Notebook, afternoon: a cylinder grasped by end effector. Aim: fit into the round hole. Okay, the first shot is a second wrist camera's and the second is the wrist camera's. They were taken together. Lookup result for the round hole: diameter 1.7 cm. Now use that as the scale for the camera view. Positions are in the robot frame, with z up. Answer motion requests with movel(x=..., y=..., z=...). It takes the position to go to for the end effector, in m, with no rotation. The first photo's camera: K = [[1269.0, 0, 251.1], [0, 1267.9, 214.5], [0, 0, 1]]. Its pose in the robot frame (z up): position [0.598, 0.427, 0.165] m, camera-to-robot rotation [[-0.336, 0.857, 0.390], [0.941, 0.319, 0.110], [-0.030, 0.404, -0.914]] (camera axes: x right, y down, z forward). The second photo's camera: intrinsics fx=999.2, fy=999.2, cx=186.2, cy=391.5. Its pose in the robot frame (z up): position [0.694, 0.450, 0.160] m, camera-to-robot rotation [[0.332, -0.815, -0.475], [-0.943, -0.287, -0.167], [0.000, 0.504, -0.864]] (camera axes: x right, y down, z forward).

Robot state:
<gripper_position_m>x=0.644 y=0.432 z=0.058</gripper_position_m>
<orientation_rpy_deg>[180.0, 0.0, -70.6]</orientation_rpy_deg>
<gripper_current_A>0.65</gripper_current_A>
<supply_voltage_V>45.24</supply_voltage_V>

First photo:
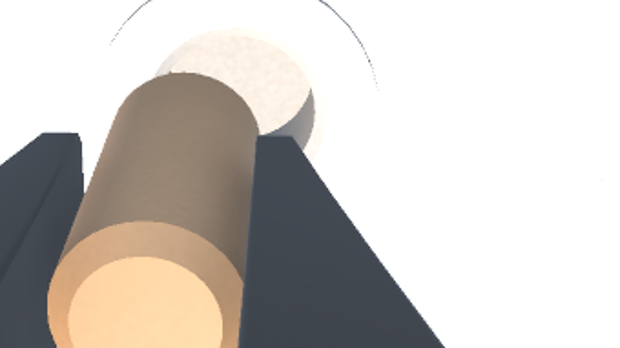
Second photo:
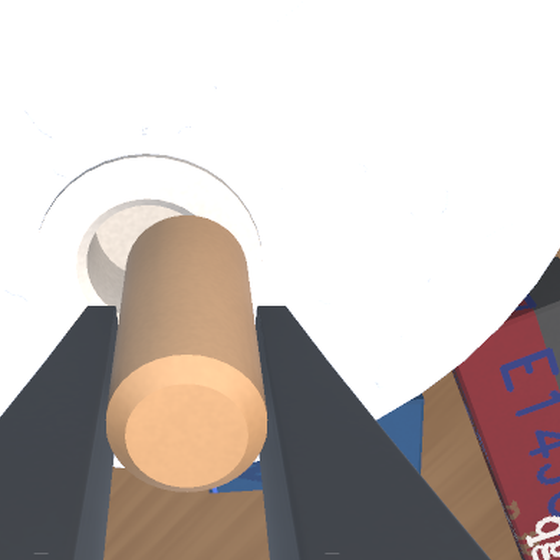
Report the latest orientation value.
[180.0, 0.0, -70.6]

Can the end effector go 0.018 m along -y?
movel(x=0.644, y=0.414, z=0.058)
